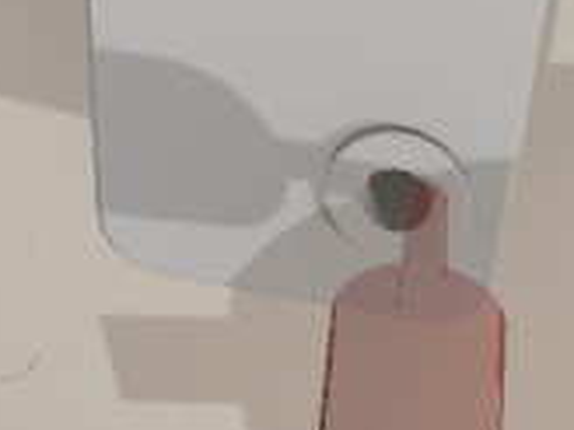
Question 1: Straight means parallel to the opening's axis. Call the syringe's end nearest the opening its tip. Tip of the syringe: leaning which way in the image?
Left
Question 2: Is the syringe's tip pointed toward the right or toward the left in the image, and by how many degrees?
Toward the left, 3°
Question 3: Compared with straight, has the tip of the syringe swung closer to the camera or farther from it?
closer
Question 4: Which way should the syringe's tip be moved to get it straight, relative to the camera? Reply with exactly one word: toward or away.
away
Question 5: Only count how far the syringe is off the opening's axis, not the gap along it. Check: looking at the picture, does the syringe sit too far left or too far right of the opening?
Too far right
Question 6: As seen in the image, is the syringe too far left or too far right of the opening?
Too far right
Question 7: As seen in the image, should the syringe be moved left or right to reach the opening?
Left
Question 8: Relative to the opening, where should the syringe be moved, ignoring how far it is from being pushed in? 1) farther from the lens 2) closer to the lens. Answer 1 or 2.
1
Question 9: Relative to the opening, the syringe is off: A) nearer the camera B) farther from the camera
A
